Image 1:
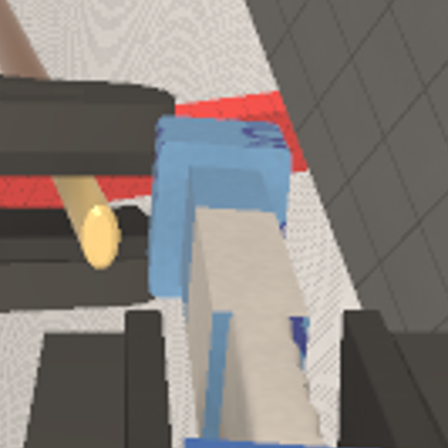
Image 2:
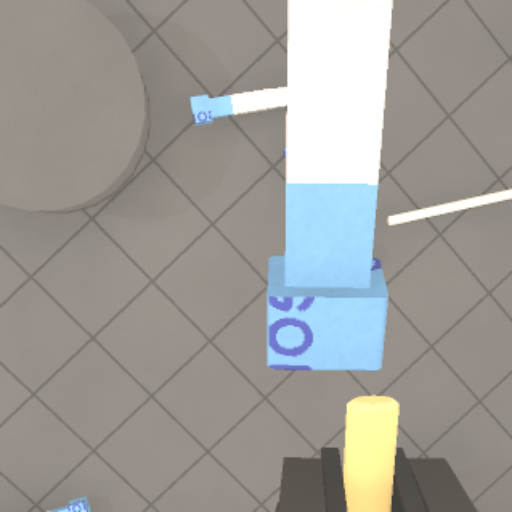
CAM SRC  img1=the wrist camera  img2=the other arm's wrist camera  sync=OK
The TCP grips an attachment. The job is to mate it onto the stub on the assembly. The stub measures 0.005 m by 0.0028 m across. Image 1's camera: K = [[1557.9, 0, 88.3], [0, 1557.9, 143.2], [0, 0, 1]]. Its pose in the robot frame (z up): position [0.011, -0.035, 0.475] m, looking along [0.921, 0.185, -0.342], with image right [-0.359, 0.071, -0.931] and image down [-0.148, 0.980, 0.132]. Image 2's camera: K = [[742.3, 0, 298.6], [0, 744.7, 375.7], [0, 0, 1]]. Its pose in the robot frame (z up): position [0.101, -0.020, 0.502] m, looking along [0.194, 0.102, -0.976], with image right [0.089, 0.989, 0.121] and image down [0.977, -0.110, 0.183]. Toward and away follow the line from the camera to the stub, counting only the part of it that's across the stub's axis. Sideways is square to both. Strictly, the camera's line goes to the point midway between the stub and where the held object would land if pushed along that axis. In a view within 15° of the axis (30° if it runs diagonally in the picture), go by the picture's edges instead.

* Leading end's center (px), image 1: (212, 191)
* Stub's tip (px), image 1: (101, 239)
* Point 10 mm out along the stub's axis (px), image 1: (123, 284)
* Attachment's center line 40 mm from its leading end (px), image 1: (260, 416)
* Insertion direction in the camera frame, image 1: [-0.14, -0.25, 0.96]
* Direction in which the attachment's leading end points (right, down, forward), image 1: [0.02, -0.24, 0.97]
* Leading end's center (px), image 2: (322, 348)
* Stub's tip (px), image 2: (373, 399)
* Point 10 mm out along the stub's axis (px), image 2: (379, 297)
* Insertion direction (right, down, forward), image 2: [-0.02, 0.91, 0.41]
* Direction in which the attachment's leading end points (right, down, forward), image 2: [-0.02, 0.84, 0.55]
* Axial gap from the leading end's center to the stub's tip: 2.1 mm
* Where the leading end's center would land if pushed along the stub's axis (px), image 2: (322, 366)
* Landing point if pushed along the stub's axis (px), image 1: (207, 184)

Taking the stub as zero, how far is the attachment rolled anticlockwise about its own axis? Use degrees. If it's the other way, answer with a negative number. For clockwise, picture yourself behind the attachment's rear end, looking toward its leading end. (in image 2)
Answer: -4

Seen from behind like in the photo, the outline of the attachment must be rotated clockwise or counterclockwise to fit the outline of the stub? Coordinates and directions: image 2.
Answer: counterclockwise

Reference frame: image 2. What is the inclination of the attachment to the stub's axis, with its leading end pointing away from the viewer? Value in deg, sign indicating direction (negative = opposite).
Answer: 9

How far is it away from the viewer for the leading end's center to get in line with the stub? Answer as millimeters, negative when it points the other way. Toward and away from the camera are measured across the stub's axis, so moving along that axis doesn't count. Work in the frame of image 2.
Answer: -7.3

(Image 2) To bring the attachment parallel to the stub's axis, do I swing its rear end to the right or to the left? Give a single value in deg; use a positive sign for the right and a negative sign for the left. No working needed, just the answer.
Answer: -1

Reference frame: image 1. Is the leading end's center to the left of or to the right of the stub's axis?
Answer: Right

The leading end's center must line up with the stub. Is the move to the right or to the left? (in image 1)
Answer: Left
